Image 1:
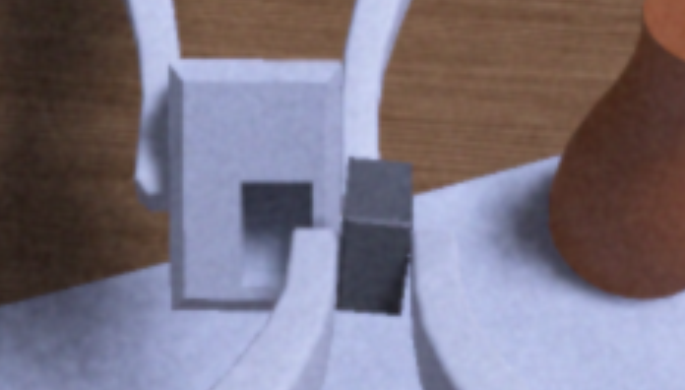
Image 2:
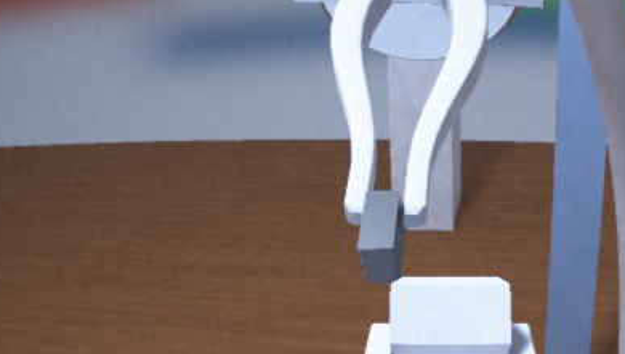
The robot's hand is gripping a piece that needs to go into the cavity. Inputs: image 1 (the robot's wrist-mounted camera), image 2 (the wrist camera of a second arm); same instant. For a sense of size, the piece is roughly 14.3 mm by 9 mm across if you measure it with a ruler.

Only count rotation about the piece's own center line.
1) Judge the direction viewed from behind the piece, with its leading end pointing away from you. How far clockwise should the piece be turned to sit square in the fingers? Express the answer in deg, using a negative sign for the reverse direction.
-5
